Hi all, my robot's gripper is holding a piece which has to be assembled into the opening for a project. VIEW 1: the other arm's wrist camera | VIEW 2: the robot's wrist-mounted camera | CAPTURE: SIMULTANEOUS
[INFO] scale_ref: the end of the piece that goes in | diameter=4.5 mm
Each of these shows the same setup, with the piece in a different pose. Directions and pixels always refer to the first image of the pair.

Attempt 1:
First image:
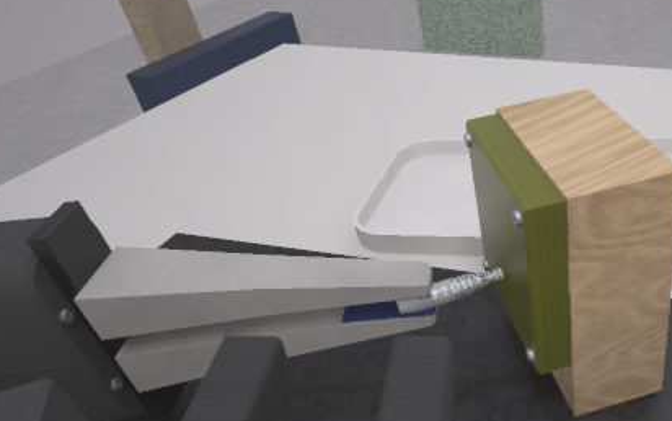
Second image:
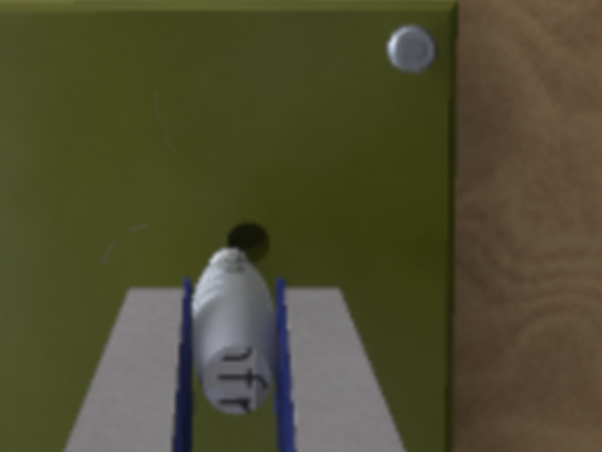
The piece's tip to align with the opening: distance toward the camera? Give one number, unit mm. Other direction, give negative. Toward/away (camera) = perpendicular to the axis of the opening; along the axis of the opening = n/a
0.4
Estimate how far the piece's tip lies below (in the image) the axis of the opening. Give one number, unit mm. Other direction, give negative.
-3.1
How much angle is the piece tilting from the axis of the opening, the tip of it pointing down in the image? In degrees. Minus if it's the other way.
-3.2
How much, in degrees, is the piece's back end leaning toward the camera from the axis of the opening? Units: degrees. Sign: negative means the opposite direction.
2.5
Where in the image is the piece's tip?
(501, 273)
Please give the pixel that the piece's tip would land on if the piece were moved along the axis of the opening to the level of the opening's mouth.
(506, 272)

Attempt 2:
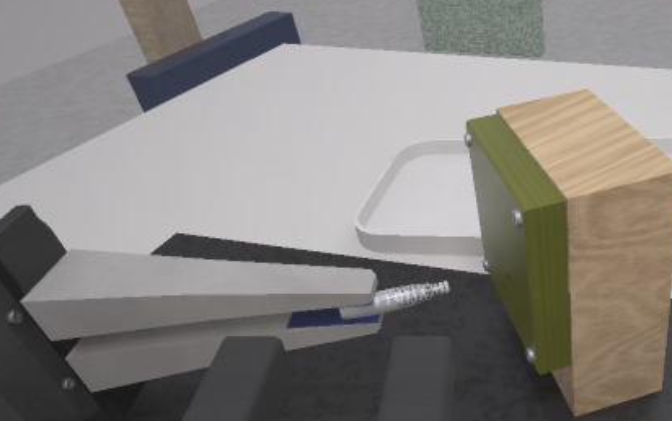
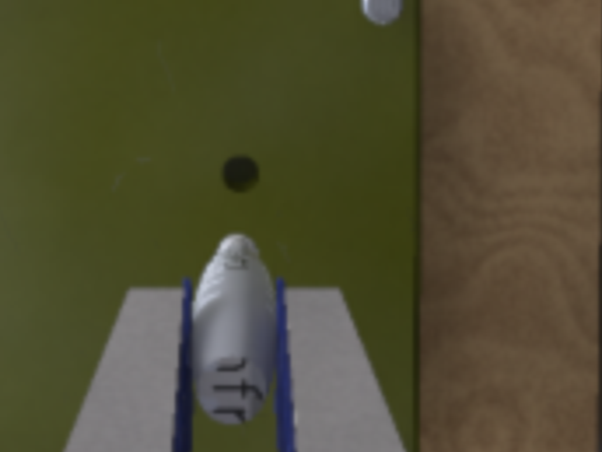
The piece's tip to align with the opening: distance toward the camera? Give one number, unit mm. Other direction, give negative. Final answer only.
3.9
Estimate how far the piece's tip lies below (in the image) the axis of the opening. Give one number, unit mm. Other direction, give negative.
-3.4
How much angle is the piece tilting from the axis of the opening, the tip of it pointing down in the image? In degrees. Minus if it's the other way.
1.4
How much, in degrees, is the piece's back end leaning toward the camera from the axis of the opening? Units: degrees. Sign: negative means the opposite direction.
-0.7
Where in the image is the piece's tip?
(448, 286)
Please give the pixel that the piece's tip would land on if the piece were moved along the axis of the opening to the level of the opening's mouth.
(505, 271)

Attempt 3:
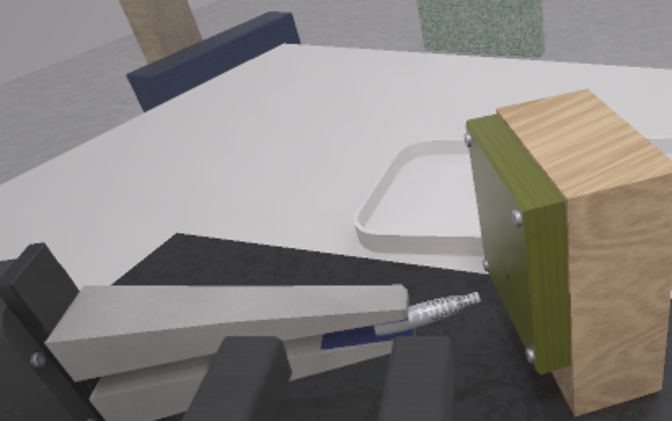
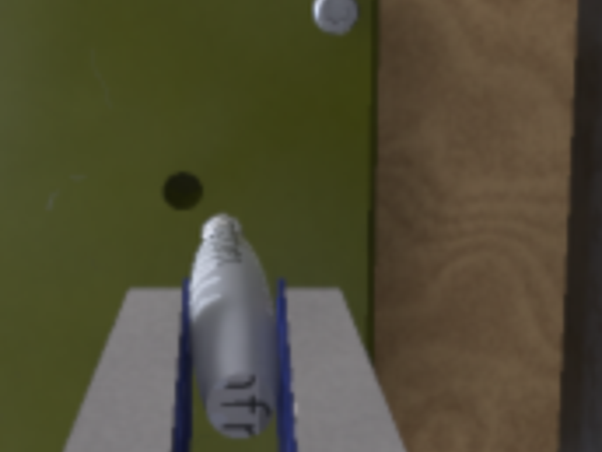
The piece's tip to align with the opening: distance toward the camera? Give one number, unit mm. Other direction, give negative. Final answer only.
4.0
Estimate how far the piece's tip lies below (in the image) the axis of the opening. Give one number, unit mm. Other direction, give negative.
3.3
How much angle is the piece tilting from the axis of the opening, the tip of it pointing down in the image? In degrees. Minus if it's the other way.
-2.0
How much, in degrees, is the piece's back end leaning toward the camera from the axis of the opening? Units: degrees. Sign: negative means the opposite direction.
-1.6
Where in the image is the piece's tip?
(478, 297)
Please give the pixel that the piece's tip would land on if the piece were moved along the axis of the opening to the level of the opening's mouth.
(509, 288)

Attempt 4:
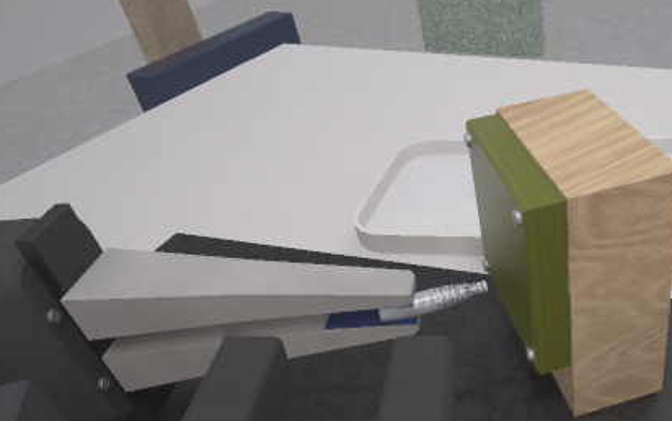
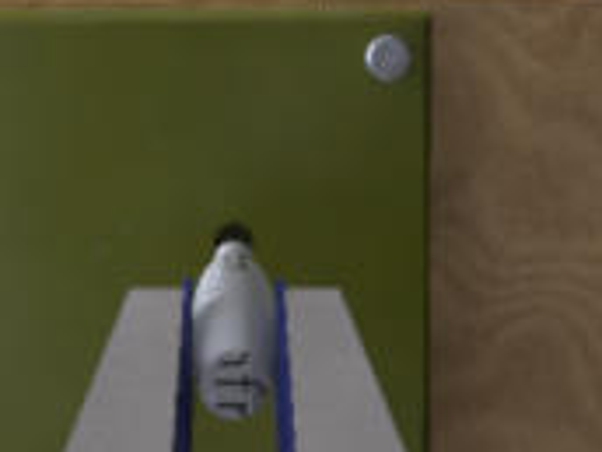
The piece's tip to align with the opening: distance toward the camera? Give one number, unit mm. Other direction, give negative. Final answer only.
0.0
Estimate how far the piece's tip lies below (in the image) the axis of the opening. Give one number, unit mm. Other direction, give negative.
0.0
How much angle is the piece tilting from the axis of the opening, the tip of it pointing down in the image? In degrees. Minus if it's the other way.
0.0
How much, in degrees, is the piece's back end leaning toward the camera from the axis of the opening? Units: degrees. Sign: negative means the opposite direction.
0.0
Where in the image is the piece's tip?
(486, 285)
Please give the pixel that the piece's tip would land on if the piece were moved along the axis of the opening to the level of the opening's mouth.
(509, 279)

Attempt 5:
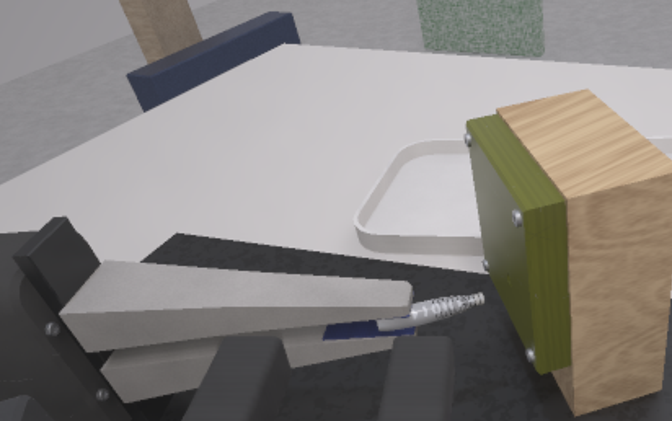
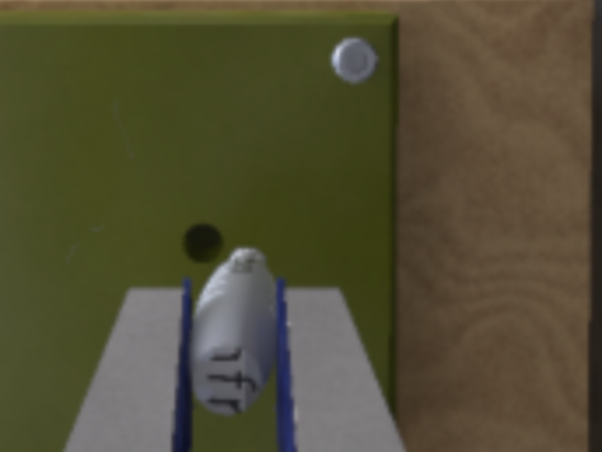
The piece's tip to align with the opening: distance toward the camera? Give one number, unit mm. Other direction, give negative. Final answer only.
3.5
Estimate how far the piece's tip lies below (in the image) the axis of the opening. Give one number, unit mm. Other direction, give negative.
4.2
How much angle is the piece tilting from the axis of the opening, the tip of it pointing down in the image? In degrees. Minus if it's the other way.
1.2
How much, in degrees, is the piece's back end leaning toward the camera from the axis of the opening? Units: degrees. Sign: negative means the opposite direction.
3.4
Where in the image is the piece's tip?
(483, 298)
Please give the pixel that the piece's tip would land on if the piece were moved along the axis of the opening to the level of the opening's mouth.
(510, 291)

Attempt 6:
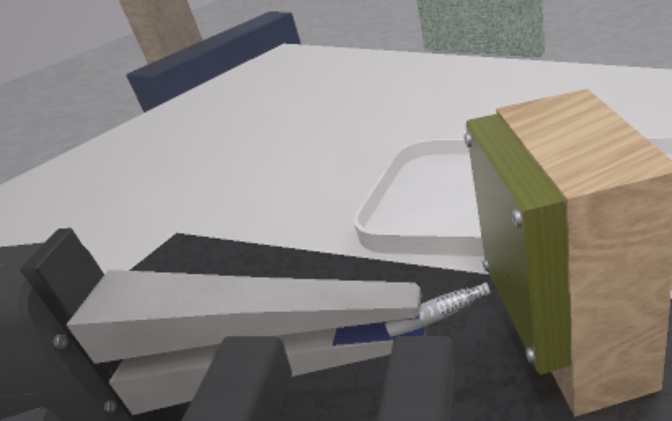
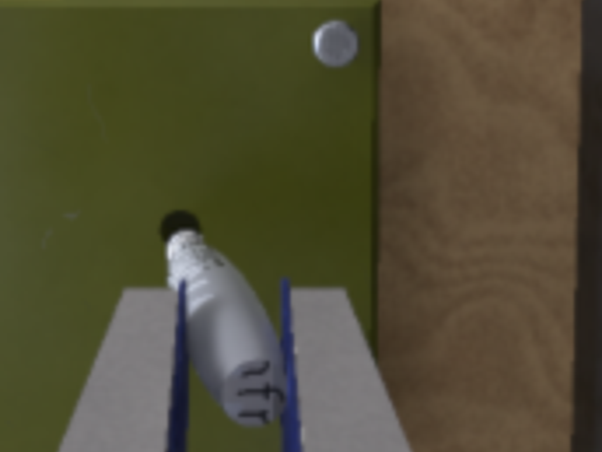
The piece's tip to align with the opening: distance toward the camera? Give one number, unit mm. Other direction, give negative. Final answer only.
0.7
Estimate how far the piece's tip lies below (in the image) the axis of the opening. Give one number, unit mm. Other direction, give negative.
0.9
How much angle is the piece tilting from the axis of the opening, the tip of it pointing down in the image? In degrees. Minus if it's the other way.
-7.9
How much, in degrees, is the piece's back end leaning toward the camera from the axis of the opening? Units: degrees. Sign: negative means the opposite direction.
-6.5
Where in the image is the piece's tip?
(488, 287)
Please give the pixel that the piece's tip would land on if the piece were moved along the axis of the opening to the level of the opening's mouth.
(509, 282)
